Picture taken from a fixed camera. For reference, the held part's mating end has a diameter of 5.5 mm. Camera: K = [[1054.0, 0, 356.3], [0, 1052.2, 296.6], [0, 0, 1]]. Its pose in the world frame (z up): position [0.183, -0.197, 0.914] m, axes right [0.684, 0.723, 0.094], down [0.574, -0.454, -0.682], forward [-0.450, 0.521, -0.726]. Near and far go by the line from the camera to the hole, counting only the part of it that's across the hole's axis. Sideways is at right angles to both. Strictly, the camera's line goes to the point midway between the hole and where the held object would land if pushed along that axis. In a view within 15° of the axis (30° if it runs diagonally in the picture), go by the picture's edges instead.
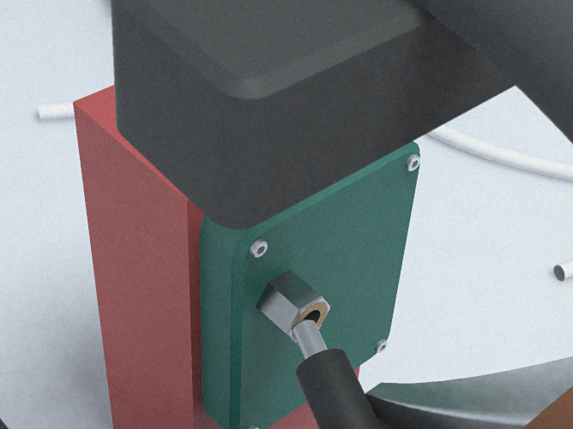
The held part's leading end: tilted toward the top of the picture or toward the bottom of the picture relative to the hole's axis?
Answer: up
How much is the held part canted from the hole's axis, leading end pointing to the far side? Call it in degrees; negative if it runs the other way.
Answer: +3
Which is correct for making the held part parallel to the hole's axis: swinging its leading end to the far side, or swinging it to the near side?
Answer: near side
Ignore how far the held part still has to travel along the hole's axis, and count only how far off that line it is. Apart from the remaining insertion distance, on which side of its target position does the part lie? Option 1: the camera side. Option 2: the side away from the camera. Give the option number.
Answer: 1
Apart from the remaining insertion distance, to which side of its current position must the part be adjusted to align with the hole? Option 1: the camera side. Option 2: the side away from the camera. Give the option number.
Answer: 2
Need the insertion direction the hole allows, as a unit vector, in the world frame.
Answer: [-1.00, 0.00, 0.00]
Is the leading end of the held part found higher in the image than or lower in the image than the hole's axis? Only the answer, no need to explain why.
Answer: lower
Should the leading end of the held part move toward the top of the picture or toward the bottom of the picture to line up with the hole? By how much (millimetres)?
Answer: up, 2 mm
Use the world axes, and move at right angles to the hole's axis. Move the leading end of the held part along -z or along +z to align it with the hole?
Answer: -z
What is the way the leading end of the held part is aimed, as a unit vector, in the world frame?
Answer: [-0.93, 0.33, 0.15]
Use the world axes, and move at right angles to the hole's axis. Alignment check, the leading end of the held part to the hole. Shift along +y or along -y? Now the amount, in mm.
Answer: +y, 3 mm
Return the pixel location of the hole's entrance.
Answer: [309, 320]
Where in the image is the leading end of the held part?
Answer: [302, 324]
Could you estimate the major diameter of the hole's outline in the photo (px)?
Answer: 28 px
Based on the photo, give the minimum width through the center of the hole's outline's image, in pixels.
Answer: 13 px
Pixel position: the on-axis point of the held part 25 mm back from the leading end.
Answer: [345, 418]
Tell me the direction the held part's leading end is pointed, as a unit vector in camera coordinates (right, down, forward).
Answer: [-0.39, -0.78, 0.48]
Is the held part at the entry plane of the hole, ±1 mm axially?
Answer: yes
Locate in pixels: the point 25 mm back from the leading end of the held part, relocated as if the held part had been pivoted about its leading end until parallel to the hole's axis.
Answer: [380, 393]
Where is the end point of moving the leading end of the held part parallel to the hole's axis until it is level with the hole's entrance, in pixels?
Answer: [300, 322]
